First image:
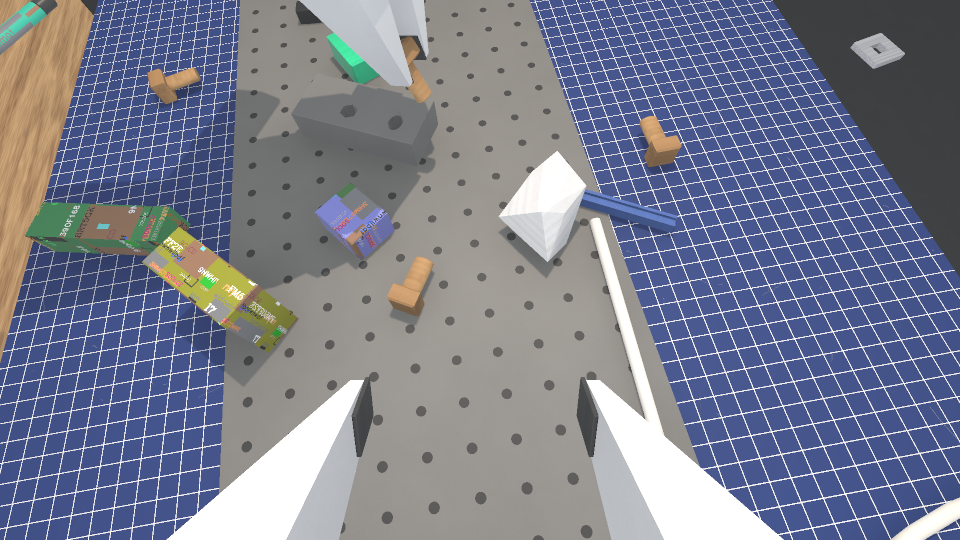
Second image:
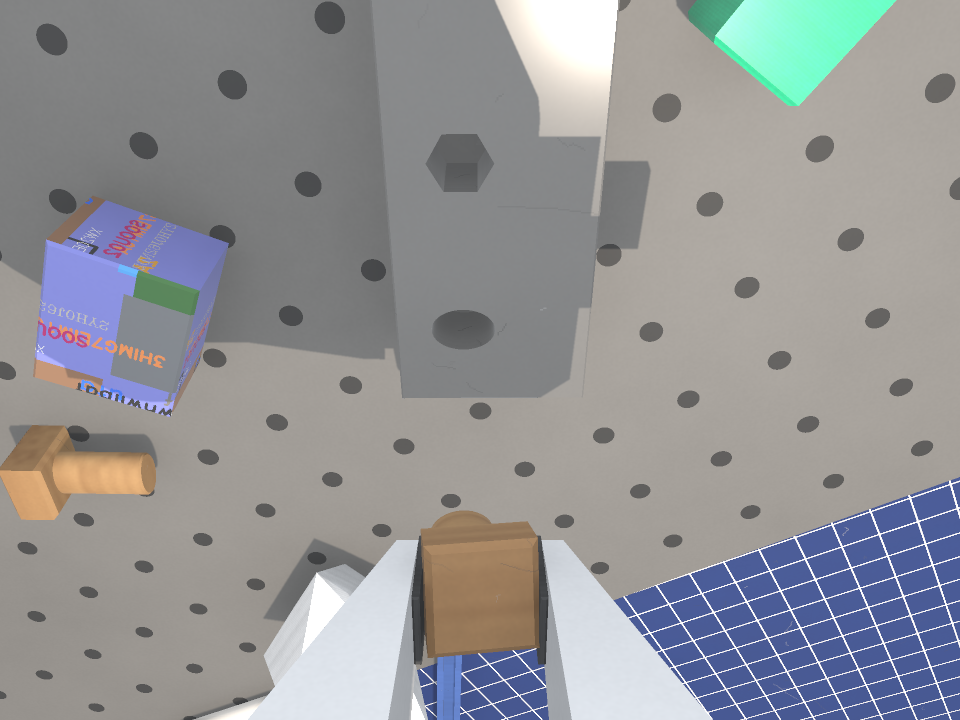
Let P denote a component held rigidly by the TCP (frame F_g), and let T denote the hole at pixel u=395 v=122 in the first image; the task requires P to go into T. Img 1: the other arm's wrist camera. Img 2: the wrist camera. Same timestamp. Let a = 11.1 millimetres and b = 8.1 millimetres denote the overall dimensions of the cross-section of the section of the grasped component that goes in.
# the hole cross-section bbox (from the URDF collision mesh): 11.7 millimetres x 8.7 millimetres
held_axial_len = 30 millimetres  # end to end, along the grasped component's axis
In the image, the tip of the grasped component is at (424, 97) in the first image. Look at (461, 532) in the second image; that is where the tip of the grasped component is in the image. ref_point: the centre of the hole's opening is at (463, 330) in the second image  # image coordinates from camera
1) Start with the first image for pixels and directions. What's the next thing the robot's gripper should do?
Tilt the component's rear end 20° right and 24° closer to the camera, pivoting on its tip. Move the component 20 mm left and 14 mm farther from the camera. Then slide it straight in.
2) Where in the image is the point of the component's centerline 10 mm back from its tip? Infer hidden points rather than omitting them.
(414, 81)
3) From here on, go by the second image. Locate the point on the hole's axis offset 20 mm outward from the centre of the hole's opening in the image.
(461, 396)
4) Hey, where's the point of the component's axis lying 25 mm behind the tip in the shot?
(479, 587)
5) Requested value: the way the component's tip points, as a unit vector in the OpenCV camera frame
[-0.12, -0.08, 0.99]
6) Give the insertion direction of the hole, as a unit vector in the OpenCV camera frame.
[0.00, -0.57, 0.82]
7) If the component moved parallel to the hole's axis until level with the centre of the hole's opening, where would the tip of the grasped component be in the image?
(464, 429)
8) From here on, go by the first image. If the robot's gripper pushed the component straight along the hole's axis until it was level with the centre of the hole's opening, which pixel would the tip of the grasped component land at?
(431, 131)
